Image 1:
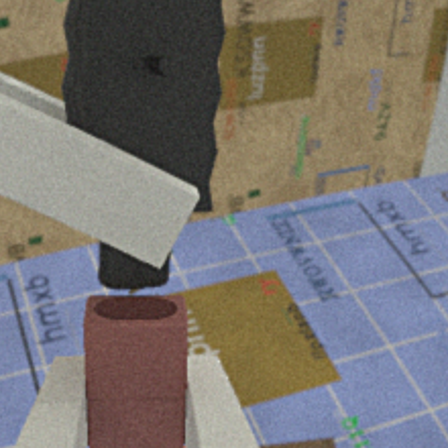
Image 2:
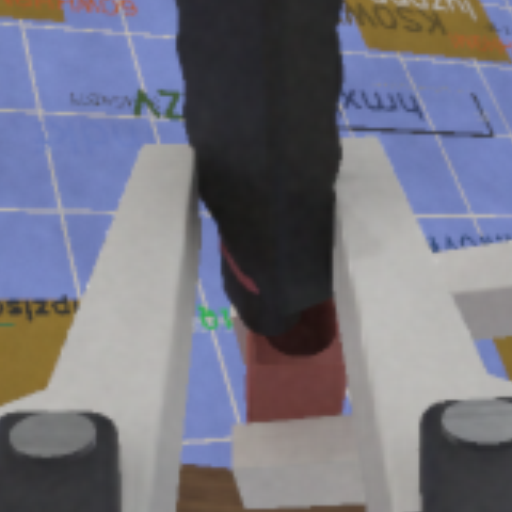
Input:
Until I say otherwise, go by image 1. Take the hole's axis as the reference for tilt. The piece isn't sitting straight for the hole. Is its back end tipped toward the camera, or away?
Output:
Away
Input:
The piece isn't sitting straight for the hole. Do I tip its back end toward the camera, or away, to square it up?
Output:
Toward
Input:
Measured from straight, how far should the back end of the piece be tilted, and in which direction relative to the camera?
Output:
3°, toward the camera
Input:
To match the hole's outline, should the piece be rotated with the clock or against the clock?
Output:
with
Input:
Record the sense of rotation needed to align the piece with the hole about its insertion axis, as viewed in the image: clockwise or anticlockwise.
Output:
clockwise
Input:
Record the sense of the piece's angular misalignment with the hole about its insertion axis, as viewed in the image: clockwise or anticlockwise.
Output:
anticlockwise
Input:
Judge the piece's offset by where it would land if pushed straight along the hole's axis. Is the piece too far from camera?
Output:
Yes
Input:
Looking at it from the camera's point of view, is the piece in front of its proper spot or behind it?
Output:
behind
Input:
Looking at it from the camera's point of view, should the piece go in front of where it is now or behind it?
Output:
front
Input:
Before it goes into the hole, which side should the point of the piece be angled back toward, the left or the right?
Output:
It should be angled back toward the right.
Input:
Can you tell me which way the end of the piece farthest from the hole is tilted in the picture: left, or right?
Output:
Right
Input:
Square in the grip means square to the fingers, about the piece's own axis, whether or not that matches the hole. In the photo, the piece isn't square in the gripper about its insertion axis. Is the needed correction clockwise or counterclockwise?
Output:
Clockwise
